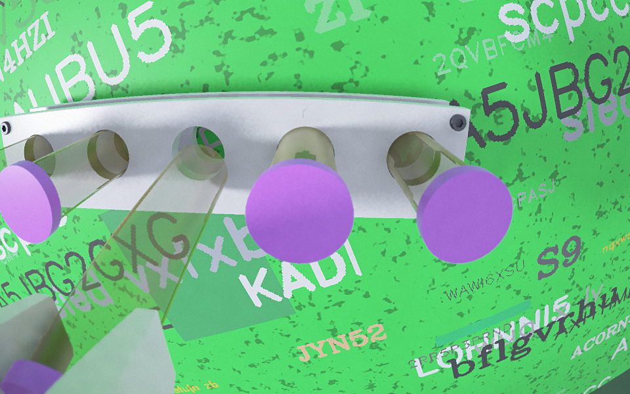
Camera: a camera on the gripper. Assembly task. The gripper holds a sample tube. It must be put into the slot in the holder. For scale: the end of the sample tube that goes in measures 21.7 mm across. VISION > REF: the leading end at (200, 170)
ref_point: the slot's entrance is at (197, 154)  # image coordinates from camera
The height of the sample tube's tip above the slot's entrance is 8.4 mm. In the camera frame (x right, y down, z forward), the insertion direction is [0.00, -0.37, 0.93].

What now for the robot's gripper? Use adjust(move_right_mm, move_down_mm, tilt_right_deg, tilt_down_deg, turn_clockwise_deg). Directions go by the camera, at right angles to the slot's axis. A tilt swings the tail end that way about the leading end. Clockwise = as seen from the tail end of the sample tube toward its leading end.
adjust(-3.6, -4.1, 1, -8, 0)

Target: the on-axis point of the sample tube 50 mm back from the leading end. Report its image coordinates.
(149, 253)

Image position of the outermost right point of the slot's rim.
(224, 153)

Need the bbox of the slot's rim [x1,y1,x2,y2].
[171, 126, 224, 180]

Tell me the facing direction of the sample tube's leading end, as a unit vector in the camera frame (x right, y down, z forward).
[0.01, -0.50, 0.87]

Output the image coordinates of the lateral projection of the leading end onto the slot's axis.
(190, 159)

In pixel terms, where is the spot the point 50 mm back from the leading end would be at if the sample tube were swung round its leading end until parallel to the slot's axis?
(145, 230)
